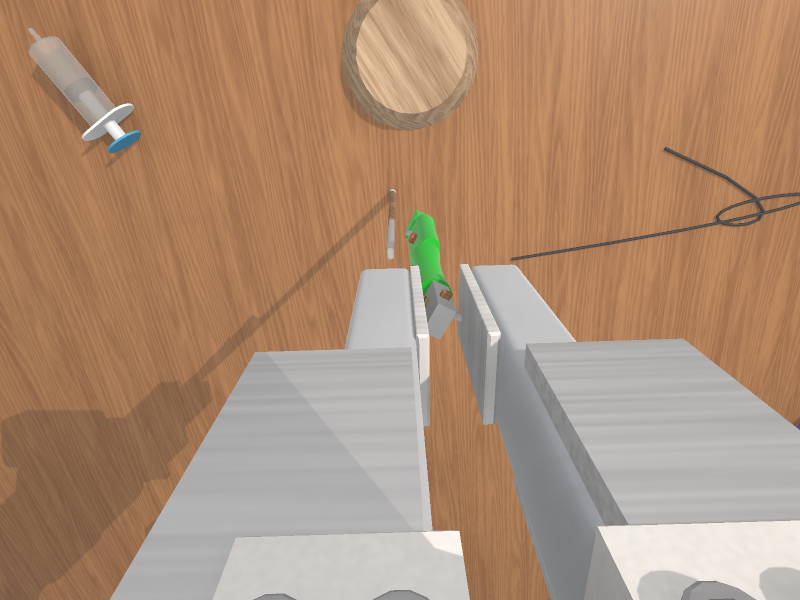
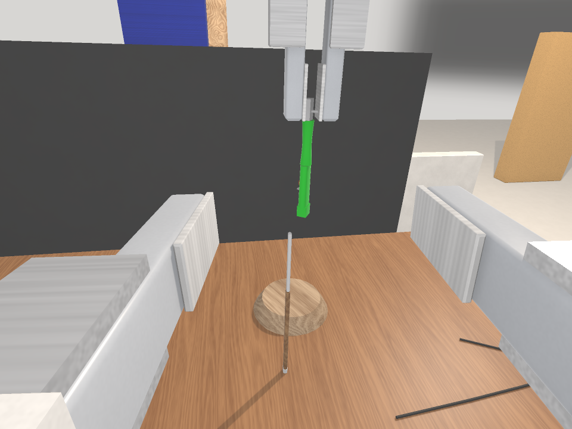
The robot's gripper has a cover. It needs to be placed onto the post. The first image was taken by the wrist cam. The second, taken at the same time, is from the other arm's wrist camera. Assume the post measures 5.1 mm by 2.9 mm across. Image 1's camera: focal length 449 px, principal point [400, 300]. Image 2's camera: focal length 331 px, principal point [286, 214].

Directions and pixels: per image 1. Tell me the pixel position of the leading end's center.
[419, 224]

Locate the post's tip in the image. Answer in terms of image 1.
[390, 254]

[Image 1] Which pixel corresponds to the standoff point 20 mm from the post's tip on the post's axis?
[390, 268]

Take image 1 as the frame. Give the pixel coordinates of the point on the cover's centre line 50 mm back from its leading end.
[427, 263]

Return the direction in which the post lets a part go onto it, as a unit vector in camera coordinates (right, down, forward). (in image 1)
[-0.01, -0.38, 0.92]

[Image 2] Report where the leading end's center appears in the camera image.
[303, 214]

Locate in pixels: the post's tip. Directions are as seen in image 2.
[289, 233]

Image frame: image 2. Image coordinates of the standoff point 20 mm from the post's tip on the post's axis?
[290, 210]

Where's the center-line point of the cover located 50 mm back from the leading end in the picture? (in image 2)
[306, 155]

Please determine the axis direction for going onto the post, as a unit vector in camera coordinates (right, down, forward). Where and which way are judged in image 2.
[-0.03, 0.89, 0.45]

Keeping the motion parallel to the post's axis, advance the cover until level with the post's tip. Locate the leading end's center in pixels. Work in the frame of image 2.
[302, 224]

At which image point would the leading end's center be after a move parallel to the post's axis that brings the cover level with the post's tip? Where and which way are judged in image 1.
[417, 219]

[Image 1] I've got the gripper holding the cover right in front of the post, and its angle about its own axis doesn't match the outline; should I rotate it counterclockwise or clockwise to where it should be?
Rotate it 28° counterclockwise.

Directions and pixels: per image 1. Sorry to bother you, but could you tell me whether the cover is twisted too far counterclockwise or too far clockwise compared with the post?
Clockwise

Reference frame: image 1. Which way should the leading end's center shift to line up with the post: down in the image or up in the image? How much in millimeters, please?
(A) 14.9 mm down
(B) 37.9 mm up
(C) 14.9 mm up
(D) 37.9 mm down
A

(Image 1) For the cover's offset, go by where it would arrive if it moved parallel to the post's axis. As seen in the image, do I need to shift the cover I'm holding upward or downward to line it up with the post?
downward

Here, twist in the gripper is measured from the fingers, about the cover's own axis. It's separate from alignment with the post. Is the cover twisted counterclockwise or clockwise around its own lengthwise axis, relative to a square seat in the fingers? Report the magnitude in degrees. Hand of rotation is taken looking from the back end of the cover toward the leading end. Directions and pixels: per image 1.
Clockwise, 28 degrees

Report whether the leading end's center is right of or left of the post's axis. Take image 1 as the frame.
Right

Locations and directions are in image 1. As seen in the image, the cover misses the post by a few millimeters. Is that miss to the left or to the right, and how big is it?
To the right, 11.6 mm

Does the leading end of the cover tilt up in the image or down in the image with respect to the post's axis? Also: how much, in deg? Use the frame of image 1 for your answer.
0 degrees
